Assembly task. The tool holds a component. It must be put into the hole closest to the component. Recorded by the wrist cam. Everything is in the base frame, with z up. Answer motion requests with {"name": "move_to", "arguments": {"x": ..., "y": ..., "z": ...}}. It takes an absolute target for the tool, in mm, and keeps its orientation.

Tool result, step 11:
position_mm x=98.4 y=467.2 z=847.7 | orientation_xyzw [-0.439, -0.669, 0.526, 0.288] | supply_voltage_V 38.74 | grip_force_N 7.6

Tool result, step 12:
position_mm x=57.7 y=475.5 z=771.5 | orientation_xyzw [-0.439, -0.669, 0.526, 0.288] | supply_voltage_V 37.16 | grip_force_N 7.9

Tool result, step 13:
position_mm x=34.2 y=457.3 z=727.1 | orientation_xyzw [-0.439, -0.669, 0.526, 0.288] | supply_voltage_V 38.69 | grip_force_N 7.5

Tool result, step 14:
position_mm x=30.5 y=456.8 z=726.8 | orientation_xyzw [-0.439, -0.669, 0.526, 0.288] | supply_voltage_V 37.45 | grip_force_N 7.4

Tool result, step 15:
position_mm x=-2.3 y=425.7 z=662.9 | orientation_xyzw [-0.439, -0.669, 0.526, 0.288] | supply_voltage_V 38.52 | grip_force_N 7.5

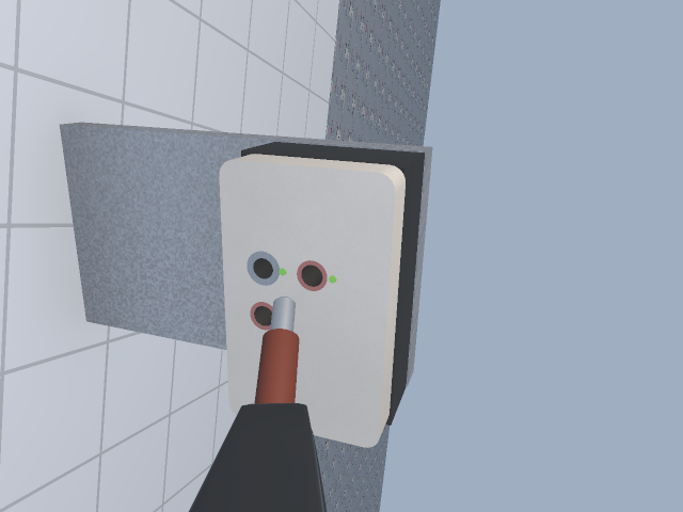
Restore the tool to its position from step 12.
{"name": "move_to", "arguments": {"x": 57.7, "y": 475.5, "z": 771.5}}

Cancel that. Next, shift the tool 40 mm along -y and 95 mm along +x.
{"name": "move_to", "arguments": {"x": 92.7, "y": 385.7, "z": 662.9}}
